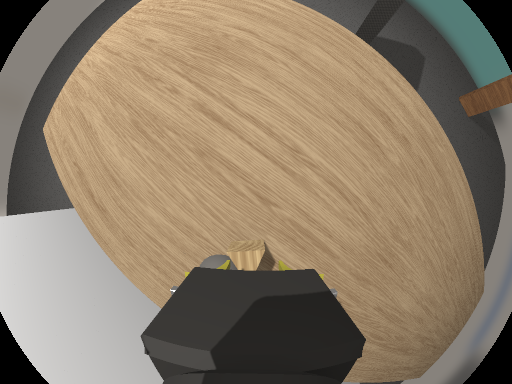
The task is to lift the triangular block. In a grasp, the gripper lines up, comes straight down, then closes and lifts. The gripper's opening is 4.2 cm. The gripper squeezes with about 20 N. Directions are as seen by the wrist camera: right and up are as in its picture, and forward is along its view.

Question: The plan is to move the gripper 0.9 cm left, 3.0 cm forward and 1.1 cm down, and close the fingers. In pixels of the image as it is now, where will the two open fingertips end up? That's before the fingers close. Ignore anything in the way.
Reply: [226, 260] and [265, 262]

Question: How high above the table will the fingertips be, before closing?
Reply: 3.2 cm

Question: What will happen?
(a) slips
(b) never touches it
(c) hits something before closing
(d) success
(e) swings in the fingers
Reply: d
